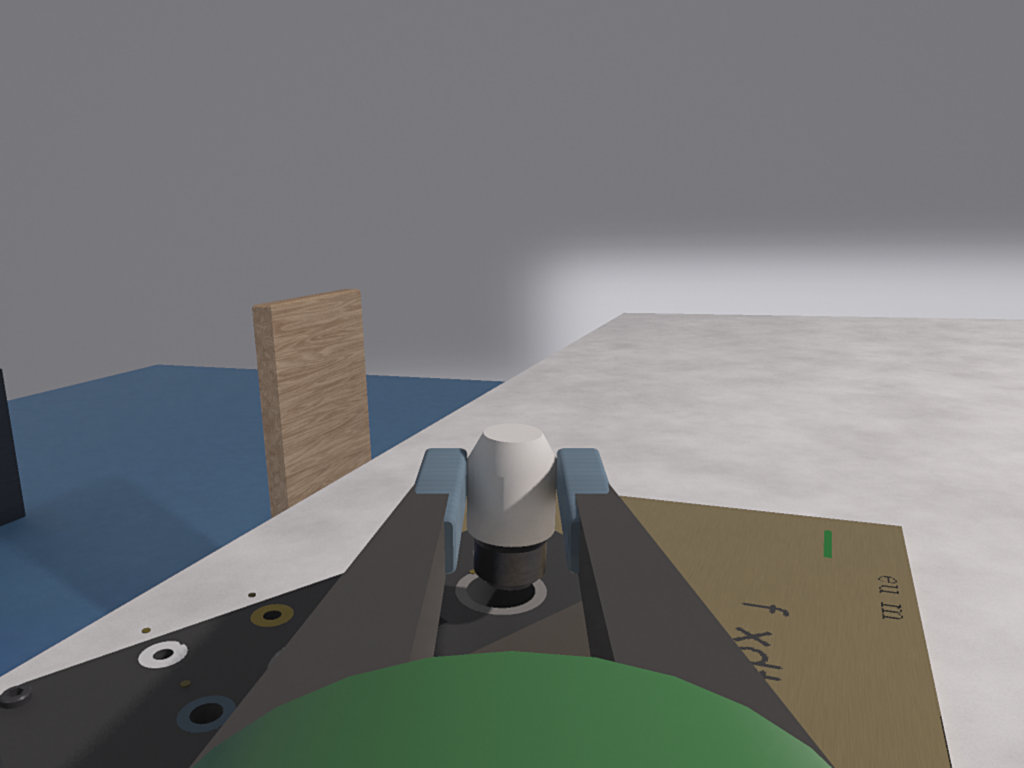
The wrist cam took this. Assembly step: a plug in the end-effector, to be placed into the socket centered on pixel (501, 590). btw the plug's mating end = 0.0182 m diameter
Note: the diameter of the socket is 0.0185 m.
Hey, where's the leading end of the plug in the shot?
[509, 577]

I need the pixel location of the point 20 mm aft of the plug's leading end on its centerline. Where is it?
[511, 504]

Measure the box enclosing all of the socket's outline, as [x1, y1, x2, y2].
[466, 573, 535, 608]

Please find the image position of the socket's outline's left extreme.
[466, 589]

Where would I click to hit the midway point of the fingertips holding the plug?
[511, 470]

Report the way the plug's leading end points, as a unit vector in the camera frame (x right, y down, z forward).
[-0.02, 0.97, 0.26]

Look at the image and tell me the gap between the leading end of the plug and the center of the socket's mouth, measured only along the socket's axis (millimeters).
9.3

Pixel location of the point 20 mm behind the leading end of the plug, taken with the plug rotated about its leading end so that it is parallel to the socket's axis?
[511, 504]

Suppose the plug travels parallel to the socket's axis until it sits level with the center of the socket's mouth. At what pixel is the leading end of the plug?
[508, 610]

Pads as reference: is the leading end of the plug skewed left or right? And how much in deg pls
1° left

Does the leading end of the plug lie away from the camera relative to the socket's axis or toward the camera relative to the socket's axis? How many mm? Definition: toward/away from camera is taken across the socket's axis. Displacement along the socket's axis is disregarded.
10.0 mm toward

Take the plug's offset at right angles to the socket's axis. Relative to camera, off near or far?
Near
